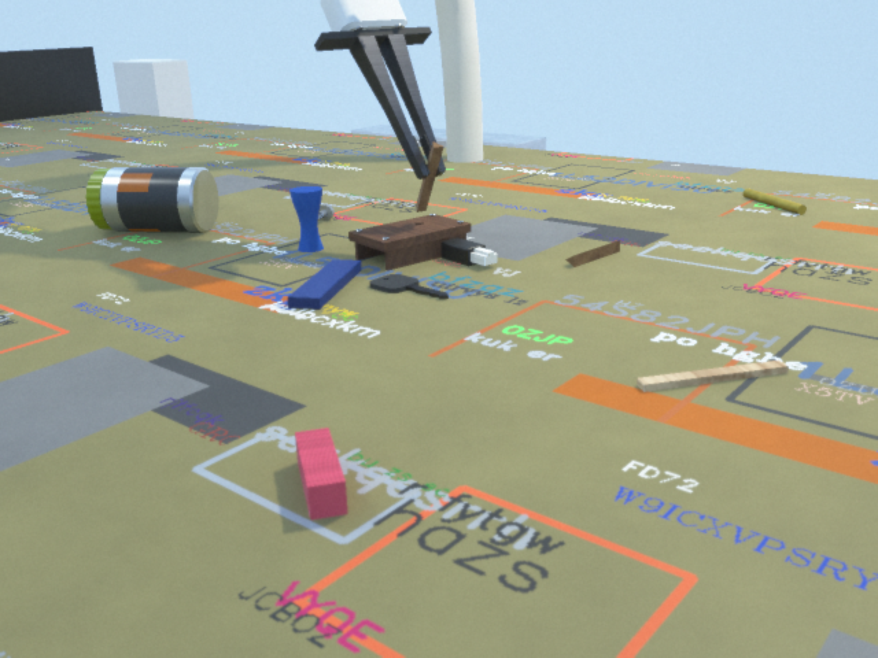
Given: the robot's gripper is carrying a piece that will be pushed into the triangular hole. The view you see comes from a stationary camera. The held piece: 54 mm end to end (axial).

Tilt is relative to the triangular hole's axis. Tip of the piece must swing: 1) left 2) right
2
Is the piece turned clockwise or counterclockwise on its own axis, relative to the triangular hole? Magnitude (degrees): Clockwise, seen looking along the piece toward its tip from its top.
Hard to tell from this view: somewhere between 34° clockwise and 19° counterclockwise. I'd look again from closer, or from another side.
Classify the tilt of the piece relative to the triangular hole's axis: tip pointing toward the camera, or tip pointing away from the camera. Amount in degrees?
Away, 20°
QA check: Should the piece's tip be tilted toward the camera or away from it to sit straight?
The tip should be tilted 20° toward the camera.
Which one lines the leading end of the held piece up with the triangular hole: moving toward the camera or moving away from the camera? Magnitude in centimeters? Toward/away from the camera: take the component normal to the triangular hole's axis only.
Unclear from this view: somewhere between 0.70 cm toward and 1.10 cm away. I'd look again from closer, or from another side.
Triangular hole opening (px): (418, 223)
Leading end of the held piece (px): (419, 209)
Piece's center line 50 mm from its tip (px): (435, 150)
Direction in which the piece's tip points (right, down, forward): [-0.24, 0.74, 0.62]
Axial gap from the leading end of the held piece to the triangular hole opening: 1.04 cm
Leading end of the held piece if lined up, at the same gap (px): (418, 209)
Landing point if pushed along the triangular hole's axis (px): (420, 223)
